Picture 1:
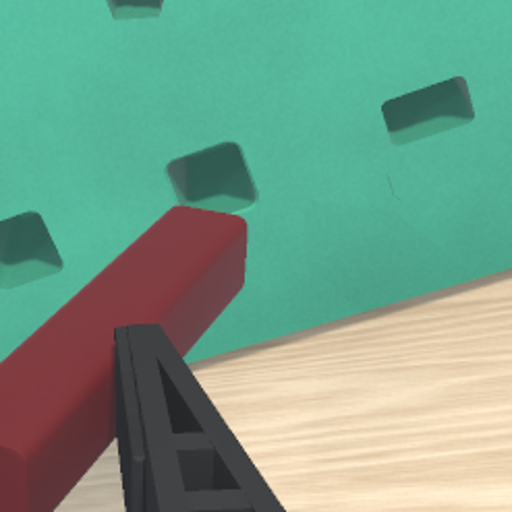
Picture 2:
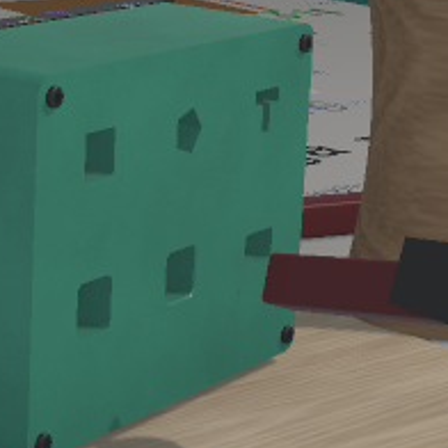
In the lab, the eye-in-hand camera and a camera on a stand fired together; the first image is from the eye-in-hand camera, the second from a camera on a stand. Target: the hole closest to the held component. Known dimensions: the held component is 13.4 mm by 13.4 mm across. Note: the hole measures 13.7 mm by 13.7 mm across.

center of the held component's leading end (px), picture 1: (206, 248)
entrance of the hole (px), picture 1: (211, 185)
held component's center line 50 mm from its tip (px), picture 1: (63, 396)
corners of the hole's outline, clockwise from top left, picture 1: (163, 165), (235, 140), (259, 204), (189, 228)
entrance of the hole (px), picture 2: (181, 275)
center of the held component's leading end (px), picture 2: (285, 282)
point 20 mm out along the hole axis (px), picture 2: (244, 289)
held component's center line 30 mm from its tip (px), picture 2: (362, 288)
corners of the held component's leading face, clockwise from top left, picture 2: (270, 251), (309, 262), (299, 312), (260, 302)
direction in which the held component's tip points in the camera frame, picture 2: [-0.62, -0.03, 0.78]
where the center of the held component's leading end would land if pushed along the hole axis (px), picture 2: (181, 258)
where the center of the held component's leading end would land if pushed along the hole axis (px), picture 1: (202, 164)

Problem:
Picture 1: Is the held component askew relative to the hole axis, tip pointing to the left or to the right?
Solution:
right

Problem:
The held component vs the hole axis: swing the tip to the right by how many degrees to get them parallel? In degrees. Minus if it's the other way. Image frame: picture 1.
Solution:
-22

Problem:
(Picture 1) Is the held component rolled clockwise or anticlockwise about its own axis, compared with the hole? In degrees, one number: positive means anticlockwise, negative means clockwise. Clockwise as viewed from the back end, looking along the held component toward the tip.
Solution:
-21

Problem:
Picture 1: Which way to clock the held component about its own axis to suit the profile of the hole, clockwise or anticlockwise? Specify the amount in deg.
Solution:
anticlockwise, 21°

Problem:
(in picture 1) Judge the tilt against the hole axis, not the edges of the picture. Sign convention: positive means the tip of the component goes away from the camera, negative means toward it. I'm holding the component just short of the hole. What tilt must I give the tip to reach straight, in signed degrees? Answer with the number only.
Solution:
-6

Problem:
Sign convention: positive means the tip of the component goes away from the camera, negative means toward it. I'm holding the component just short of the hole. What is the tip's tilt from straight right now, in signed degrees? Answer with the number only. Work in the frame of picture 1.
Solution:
6

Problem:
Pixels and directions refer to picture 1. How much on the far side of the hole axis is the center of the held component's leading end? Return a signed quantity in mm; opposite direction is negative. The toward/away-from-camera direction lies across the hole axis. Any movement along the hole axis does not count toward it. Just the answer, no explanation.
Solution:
-4.3

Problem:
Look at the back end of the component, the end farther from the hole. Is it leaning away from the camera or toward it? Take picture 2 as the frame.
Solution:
Toward it

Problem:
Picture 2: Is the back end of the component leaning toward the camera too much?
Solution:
Yes
